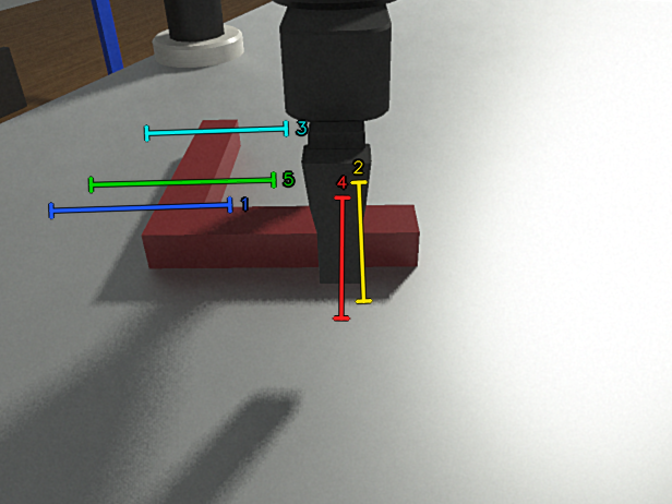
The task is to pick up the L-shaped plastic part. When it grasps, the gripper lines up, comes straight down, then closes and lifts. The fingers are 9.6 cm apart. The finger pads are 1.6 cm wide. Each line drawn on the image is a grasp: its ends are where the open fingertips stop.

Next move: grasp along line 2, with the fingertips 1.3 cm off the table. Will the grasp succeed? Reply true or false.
true
